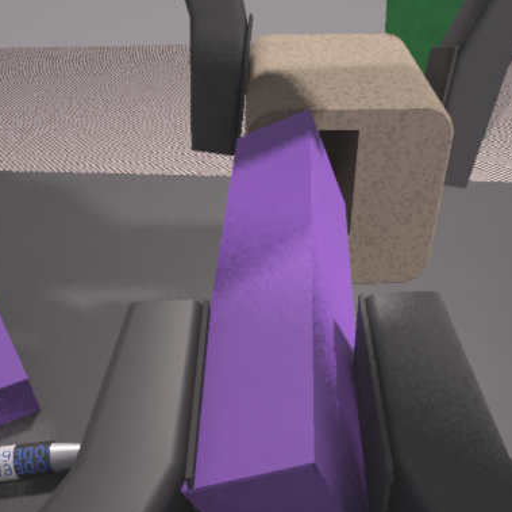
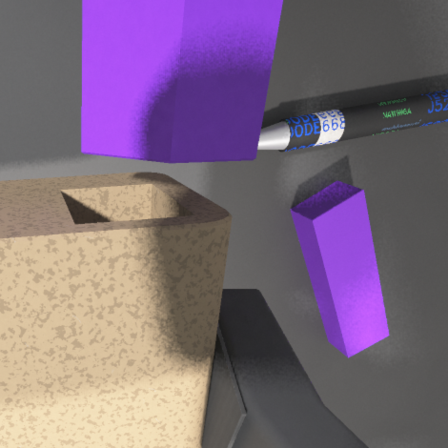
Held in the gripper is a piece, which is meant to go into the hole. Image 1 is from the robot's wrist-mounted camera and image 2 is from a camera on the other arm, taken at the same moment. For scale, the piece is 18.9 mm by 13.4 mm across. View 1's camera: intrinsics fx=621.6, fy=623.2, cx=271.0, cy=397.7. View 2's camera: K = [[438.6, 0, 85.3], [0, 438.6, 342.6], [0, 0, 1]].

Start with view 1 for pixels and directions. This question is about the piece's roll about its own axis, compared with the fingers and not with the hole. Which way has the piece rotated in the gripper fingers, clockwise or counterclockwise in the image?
Counterclockwise

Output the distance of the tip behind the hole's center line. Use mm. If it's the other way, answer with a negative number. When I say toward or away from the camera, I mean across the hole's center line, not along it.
-7

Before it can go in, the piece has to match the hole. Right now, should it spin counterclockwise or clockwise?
clockwise

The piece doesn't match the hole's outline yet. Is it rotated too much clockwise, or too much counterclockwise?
It's rotated too much counterclockwise.

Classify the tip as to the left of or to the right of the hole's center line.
left

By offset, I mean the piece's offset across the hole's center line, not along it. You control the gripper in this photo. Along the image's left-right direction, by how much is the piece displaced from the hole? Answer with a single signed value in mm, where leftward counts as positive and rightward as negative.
+3 mm

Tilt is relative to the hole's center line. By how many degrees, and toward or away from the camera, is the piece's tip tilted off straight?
3.3 degrees, toward the camera.

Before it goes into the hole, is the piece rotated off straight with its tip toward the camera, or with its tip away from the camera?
It's rotated with its tip toward the camera.

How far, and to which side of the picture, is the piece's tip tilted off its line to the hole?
4.0° to the right
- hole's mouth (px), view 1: (313, 186)
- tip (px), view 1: (293, 171)
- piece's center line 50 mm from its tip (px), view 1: (288, 368)
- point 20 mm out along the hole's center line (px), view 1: (322, 238)
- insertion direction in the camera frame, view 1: [-0.02, -0.69, 0.72]
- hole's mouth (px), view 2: (119, 201)
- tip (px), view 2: (162, 156)
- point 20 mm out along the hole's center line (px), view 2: (119, 37)
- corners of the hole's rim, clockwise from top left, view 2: (60, 189), (151, 183), (195, 215), (74, 224)
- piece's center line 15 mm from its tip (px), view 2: (173, 15)
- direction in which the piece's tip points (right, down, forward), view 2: [-0.01, 0.90, 0.45]
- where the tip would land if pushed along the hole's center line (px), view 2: (159, 208)
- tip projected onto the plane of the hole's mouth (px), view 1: (291, 156)
